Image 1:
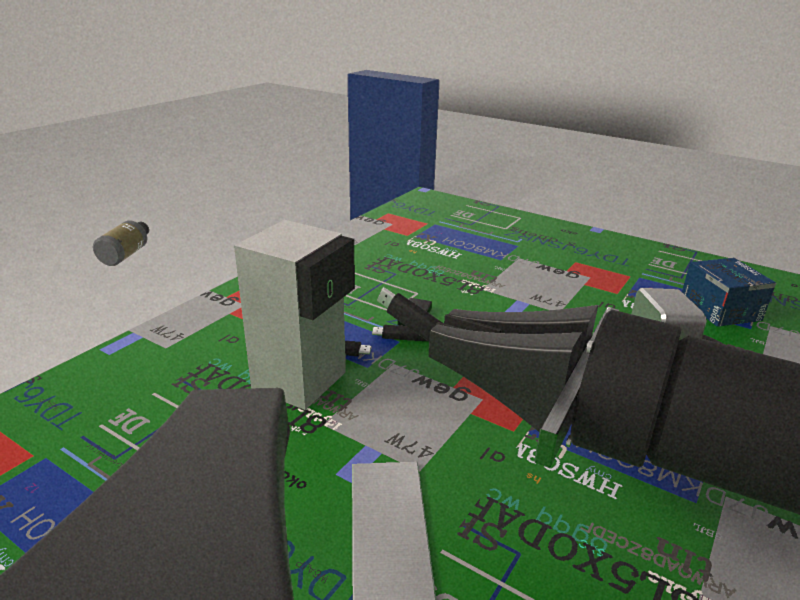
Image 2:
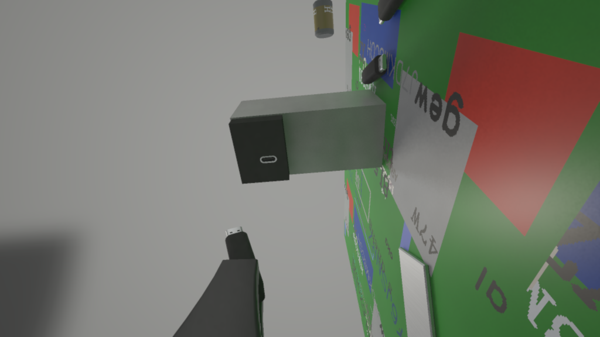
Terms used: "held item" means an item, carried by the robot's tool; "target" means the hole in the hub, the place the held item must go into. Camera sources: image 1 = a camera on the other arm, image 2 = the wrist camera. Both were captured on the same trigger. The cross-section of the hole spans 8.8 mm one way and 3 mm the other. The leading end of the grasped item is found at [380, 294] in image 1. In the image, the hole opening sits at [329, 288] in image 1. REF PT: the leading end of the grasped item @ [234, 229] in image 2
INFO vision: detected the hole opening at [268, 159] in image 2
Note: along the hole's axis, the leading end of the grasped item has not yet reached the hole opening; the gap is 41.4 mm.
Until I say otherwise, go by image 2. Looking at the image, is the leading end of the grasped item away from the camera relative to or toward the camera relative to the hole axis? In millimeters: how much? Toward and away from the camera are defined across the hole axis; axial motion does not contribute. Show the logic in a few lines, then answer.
Image 2: leading end at [234, 229], hole at [268, 159]
Image 1: leading end at [380, 294], hole at [329, 288]
Let g be the gap along the axis, d the offset away from image 2's camera, and s the offset to the right in image 2
s ≈ -8.8 mm
In image 2 it looks 39.4 mm out along the axis: 0.46 g + 0.89 d + 0.05 s = 39.4
In image 1 it looks 23.2 mm out along the axis: 0.86 g - 0.5 d + 0.1 s = 23.2
Solving: g = 41.5 mm, d = 23.3 mm
Final answer: Away, 23.3 mm

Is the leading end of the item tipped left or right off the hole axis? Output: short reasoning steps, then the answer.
Leading end at [234, 229]
20 mm back along its center line: [241, 256]
If it were straight, that would be at [224, 259]
The difference has a component of 15.2 px right
At about 2.22 px/mm, that's 15.2 / 2.22 = 6.8 mm
Its back end leans asin(6.8 / 20) = 20° that way, so its leading end points left
Final answer: Left

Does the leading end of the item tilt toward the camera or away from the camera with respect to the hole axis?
Away

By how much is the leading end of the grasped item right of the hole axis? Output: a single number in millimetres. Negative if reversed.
-8.8
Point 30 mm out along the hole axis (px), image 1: [378, 302]
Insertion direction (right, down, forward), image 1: [-0.88, -0.25, 0.41]
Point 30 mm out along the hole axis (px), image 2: [263, 185]
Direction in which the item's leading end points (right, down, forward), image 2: [-0.37, -0.43, 0.82]
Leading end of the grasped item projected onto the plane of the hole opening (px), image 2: [247, 186]
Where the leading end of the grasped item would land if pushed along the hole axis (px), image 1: [307, 273]

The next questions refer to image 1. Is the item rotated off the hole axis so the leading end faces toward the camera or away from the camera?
Toward

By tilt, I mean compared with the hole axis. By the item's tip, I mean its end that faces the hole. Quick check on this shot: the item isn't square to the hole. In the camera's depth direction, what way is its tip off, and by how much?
Toward the camera, 11°
